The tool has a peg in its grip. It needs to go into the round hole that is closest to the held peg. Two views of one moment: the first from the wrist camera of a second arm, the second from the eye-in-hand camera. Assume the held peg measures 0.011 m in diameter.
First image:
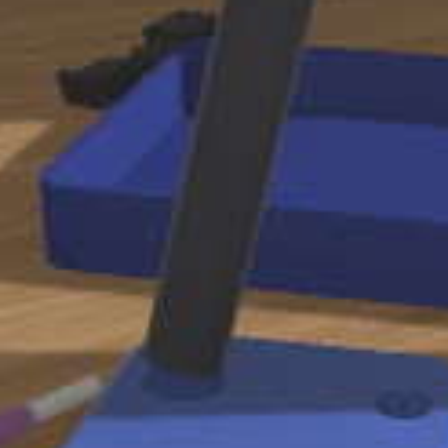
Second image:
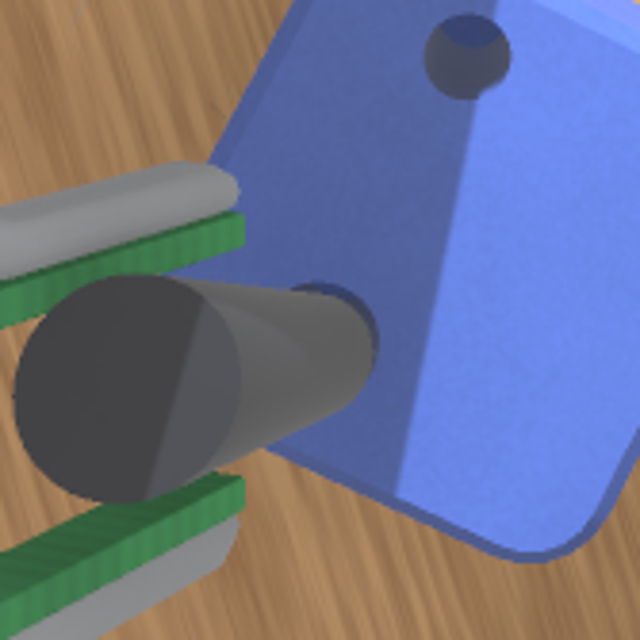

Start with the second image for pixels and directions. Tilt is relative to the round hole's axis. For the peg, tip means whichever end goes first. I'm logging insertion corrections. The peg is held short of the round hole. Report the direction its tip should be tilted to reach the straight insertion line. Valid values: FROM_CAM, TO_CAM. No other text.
TO_CAM
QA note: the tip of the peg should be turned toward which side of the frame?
Left
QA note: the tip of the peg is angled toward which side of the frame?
Right
